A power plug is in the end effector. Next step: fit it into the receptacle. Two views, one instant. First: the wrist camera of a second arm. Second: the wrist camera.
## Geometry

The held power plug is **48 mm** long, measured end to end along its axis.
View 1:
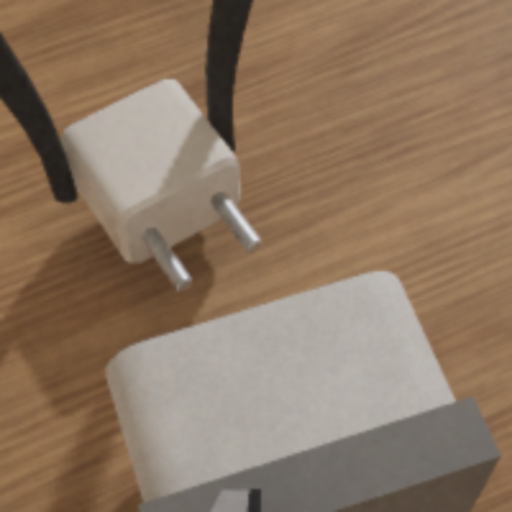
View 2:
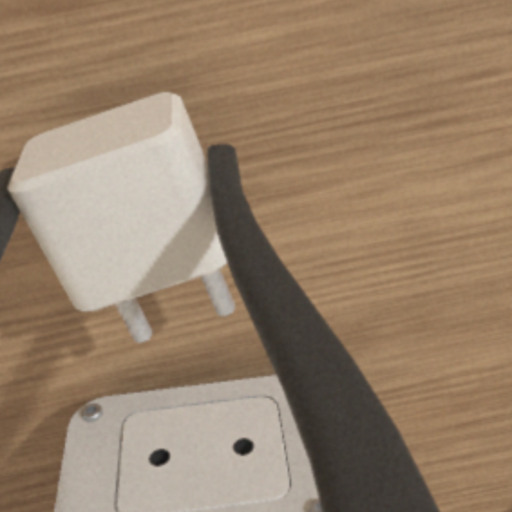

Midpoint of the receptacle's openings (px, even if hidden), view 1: [261, 363]
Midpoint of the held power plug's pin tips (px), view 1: [220, 266]
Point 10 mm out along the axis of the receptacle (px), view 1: [247, 324]
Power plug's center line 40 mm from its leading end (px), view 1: [137, 150]
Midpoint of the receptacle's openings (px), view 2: [201, 452]
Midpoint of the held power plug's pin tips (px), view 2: [185, 323]
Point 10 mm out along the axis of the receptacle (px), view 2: [196, 420]
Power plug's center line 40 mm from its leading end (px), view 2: [111, 170]
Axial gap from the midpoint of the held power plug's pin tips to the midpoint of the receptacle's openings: 30.5 mm
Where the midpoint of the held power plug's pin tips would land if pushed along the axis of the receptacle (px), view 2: [200, 425]
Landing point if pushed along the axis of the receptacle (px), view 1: [262, 379]

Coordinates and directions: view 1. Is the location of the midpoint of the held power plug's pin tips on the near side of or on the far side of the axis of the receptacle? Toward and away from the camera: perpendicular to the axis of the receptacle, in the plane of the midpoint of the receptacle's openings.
Far side

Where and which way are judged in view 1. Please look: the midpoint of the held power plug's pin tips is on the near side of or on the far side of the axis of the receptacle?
Far side
